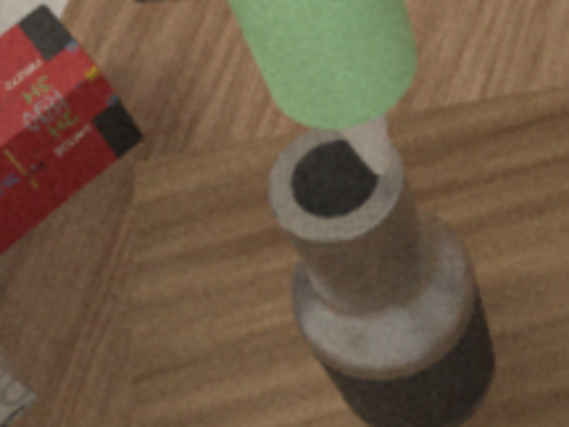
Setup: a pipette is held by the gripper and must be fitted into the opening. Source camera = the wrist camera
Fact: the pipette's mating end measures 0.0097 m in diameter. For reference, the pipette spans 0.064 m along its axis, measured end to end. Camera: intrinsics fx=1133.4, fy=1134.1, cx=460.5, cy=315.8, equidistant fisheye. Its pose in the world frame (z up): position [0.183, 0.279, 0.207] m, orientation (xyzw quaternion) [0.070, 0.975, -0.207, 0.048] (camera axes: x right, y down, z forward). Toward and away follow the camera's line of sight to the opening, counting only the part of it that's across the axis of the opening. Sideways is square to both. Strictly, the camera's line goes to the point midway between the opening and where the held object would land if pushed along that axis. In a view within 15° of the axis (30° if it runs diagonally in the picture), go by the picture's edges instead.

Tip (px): [379, 167]
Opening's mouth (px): [334, 178]
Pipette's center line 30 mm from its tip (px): [328, 26]
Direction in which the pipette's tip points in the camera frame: [0.12, 0.40, 0.91]
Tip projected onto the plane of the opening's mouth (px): [382, 176]
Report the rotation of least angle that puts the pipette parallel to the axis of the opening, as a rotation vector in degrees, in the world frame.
[0, 0, 0]
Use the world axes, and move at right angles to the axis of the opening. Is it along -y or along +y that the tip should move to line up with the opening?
-y
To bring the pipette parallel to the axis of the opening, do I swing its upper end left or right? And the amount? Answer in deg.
0°
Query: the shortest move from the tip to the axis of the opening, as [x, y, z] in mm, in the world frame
[6.5, -0.9, 0.0]
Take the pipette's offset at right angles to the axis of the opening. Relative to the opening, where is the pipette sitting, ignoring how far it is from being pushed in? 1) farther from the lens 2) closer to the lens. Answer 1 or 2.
2
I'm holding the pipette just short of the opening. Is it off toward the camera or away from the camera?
It's off toward the camera.
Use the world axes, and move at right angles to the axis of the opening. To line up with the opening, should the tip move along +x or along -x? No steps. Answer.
+x
